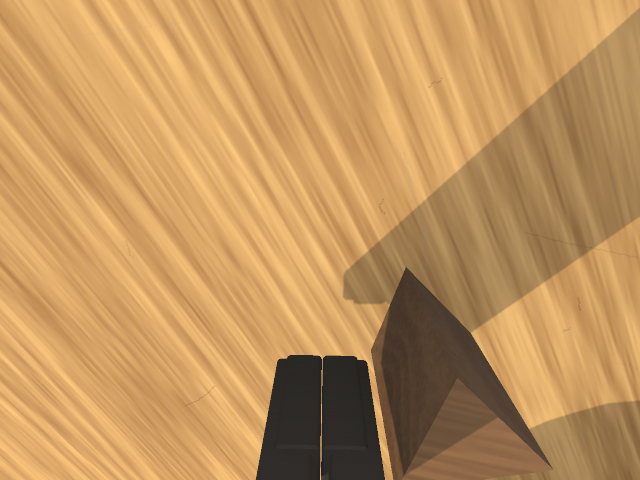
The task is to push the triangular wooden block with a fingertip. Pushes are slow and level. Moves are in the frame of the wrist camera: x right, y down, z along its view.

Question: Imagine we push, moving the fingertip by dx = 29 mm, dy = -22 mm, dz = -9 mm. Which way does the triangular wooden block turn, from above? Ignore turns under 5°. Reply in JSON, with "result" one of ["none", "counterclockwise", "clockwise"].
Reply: {"result": "clockwise"}

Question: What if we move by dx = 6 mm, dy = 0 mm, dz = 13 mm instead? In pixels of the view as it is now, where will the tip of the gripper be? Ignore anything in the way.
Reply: (342, 359)

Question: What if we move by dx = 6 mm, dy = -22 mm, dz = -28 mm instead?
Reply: (353, 310)
